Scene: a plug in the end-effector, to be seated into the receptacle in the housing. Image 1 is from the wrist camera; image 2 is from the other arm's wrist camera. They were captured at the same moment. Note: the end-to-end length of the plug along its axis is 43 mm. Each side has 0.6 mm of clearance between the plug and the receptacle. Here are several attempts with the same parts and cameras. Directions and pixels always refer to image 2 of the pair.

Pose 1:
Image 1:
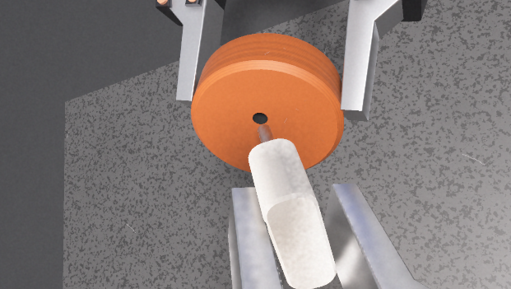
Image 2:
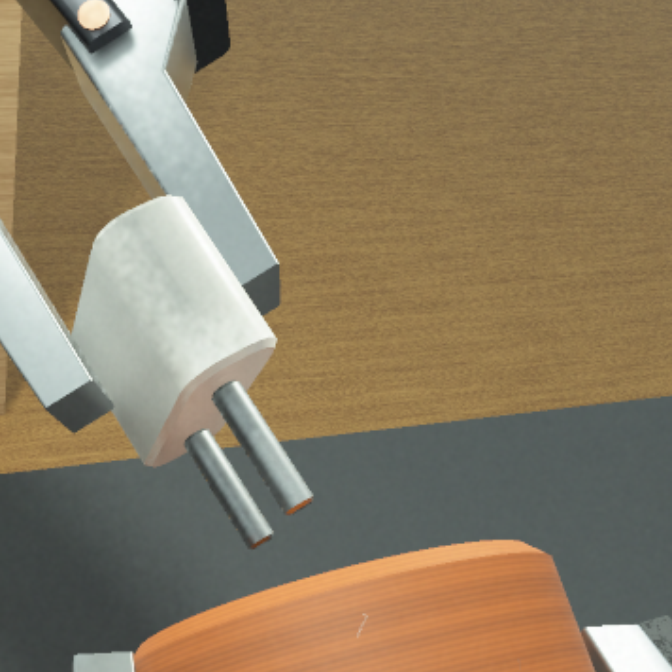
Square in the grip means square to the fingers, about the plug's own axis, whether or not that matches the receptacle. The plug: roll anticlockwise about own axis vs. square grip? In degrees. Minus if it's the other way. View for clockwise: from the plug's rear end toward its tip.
+19
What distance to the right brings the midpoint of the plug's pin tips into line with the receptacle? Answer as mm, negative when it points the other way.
+1.5
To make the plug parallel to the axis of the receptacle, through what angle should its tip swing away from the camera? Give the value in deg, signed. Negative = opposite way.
-8
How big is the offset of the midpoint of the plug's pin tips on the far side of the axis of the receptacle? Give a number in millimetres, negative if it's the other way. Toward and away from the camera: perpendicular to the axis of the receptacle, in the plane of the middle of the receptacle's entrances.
-5.6
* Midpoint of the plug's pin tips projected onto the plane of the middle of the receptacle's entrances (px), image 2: (305, 610)
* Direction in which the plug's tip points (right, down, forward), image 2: [0.51, 0.83, -0.23]

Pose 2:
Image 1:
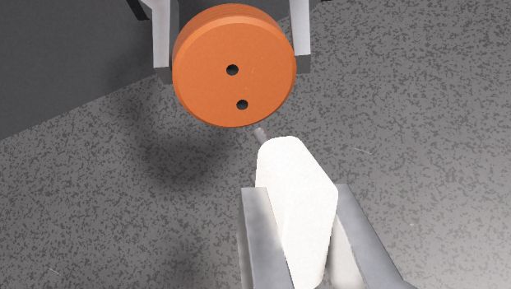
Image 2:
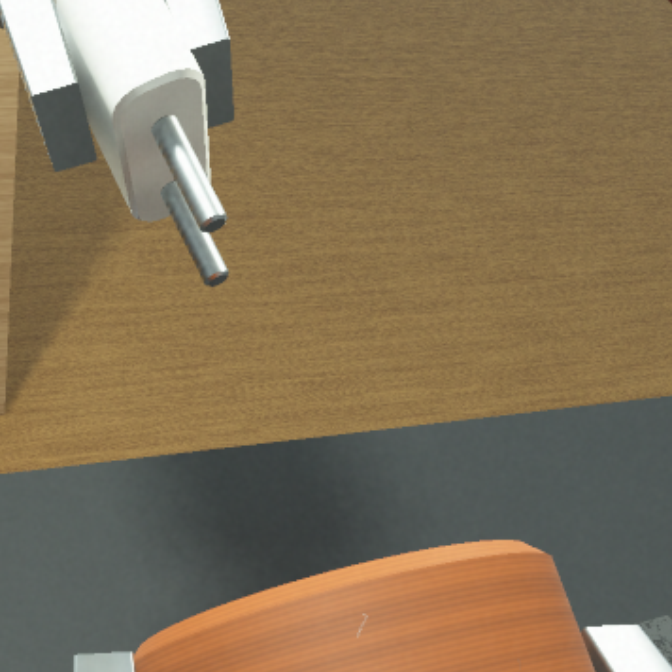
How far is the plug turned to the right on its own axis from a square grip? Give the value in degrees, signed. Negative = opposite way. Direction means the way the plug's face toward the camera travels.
0
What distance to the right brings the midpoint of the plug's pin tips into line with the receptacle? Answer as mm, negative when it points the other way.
-0.8
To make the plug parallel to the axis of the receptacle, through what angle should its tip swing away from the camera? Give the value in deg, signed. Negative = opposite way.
-2
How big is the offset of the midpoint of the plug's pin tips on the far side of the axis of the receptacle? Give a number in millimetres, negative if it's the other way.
-2.2
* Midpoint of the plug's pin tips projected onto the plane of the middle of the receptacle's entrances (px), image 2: (322, 609)
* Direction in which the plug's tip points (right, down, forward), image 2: [0.38, 0.87, -0.32]
